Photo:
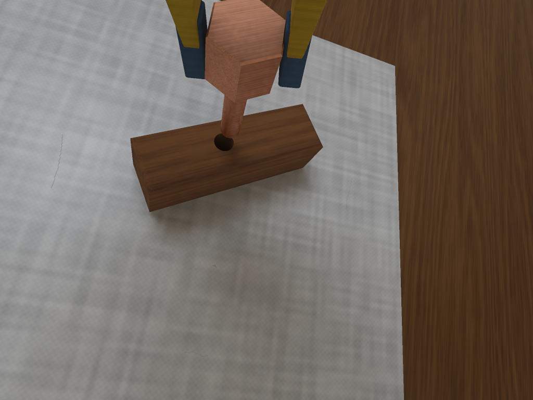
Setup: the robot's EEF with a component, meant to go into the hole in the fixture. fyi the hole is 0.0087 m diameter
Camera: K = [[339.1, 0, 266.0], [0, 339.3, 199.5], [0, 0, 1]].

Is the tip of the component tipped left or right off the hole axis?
right
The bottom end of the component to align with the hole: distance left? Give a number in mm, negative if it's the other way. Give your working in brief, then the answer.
Tip at (230, 129), hole at (223, 142)
Gap along the axis ≈ 9.7 mm
Pushed straight in, it lands at (225, 140)
Its miss has a component of 0.9 px right
Scale that way ≈ 2.34 px/mm
Offset = 0.9 / 2.34 = 0.4 mm
Answer: 0.4
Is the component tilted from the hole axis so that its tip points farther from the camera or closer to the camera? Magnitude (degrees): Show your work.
If it were straight, the component would be seen about 33° from end-on
It's seen about 28° from end-on
Its upper end leans 33 - 28 = 5° closer to the camera, so its tip points farther from the camera
Answer: farther, 5°
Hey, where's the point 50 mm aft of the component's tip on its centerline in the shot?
(245, 42)
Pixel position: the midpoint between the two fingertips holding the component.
(244, 73)
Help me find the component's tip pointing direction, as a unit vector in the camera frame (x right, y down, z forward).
[-0.18, 0.27, 0.94]
